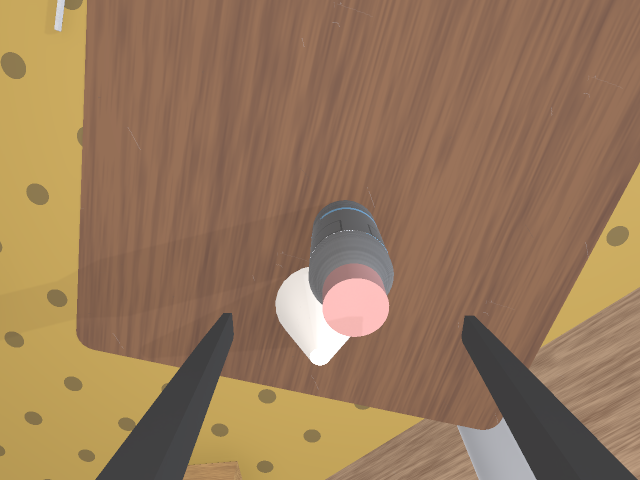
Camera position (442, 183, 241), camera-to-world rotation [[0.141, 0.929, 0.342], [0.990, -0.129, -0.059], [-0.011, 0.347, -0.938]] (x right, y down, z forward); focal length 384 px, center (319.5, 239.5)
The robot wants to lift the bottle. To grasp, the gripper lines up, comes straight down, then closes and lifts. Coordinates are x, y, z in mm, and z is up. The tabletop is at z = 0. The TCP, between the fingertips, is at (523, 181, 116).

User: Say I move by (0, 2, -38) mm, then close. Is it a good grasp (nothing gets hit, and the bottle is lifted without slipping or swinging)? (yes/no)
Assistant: yes

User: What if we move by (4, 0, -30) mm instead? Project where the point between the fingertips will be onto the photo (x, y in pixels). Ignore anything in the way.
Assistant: (344, 295)

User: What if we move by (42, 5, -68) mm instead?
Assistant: (357, 320)
